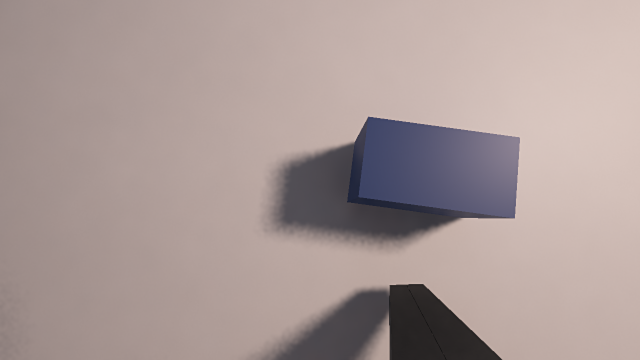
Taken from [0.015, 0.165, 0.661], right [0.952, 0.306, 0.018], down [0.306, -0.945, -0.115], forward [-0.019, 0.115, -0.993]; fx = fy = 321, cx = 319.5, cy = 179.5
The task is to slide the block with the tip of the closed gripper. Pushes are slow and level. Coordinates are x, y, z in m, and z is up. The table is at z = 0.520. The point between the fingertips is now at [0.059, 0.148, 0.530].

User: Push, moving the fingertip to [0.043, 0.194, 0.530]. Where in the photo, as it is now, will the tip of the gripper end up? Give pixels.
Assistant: [397, 172]

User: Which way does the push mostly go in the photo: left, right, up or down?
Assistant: up

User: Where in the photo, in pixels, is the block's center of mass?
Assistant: [422, 174]

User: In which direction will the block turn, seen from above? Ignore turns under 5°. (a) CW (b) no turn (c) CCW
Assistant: a

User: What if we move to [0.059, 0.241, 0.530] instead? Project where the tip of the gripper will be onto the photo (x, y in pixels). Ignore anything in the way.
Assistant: [464, 80]

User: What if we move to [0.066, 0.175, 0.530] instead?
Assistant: [440, 233]

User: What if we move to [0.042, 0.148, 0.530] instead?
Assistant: [363, 277]

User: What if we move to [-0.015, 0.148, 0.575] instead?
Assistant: [182, 242]
